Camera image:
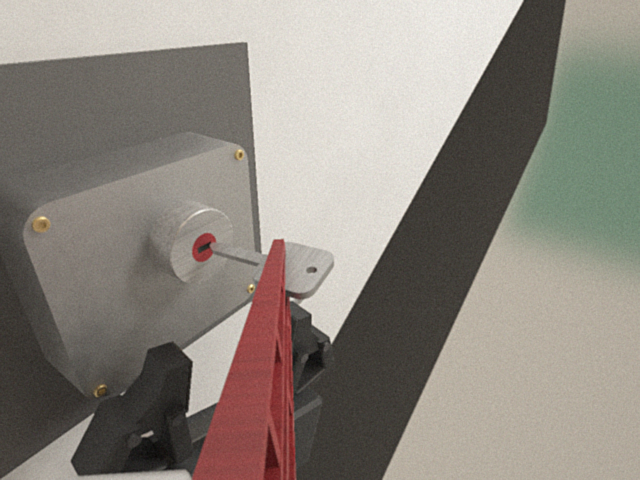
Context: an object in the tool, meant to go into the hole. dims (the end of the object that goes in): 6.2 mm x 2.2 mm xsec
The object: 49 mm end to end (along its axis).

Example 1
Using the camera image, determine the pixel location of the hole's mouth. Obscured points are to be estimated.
(204, 247)
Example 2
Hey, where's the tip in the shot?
(211, 246)
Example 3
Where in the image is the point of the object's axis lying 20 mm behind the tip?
(253, 257)
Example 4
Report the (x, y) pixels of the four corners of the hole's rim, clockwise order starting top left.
(197, 248), (210, 241), (211, 247), (198, 254)
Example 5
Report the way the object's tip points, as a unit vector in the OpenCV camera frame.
[-0.89, -0.21, 0.40]
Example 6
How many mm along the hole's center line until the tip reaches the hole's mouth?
1 mm
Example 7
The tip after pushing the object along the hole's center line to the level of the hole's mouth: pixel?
(209, 245)
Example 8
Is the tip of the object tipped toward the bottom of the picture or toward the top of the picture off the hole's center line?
Down
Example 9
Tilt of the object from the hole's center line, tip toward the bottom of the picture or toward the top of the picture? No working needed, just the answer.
Down
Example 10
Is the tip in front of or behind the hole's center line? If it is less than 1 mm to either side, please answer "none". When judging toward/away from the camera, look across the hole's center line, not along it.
Behind
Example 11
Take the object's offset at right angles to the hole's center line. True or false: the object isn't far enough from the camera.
False
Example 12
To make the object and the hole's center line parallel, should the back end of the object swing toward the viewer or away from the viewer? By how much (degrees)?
6° toward
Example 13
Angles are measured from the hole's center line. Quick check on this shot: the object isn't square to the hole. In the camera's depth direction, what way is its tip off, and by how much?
Toward the camera, 6°
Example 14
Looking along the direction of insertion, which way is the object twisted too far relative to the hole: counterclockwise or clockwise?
counterclockwise
